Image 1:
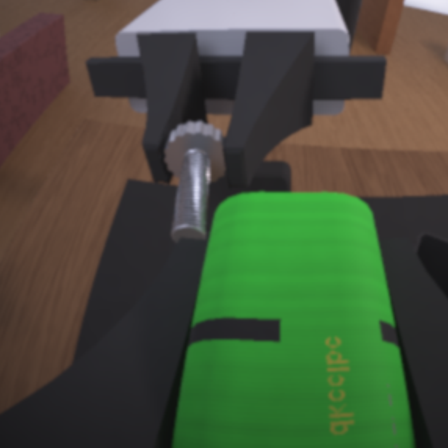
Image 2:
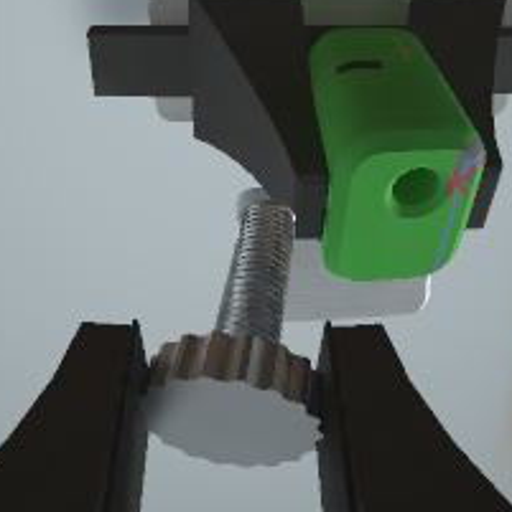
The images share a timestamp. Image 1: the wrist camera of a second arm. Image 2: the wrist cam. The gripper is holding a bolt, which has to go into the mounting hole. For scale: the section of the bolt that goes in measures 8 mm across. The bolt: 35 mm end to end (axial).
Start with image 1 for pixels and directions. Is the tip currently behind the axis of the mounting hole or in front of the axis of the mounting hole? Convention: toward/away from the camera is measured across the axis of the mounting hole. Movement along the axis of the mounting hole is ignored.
behind
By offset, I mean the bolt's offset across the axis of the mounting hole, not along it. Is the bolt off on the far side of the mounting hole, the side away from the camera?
Yes
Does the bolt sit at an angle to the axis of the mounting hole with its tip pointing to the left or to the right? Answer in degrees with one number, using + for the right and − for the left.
8
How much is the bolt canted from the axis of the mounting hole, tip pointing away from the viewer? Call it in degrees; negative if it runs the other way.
-5
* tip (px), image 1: x=188, y=237
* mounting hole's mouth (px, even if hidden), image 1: x=299, y=263
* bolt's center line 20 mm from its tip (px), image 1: x=194, y=180
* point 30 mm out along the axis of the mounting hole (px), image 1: x=298, y=166
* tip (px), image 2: x=269, y=219
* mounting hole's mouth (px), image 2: x=418, y=193
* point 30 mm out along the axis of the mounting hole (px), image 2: x=472, y=342
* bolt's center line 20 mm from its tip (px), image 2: x=249, y=322
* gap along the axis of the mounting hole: 7 mm
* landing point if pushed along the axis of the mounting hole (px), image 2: x=267, y=190
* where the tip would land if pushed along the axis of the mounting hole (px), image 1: x=182, y=261
